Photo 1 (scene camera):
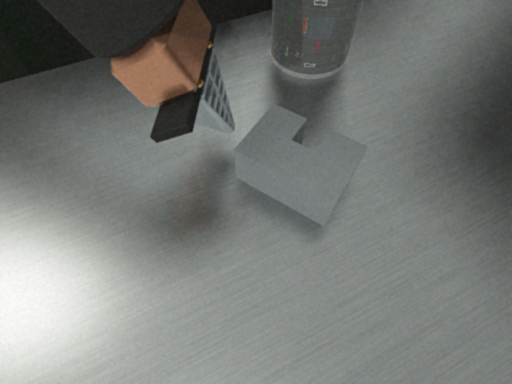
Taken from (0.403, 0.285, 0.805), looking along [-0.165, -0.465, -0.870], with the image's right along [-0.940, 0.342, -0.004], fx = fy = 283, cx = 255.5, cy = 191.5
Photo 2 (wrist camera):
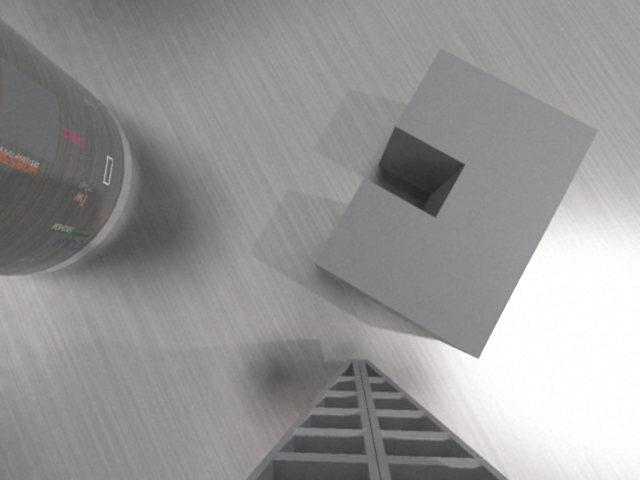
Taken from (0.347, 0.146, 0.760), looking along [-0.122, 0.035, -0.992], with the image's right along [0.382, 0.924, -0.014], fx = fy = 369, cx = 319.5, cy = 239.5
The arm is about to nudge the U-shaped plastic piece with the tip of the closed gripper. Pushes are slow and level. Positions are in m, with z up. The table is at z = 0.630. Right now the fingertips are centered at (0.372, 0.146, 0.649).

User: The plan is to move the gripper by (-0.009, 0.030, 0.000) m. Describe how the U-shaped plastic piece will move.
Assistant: It slides, and turns counterclockwise by about 10° (seen from above).
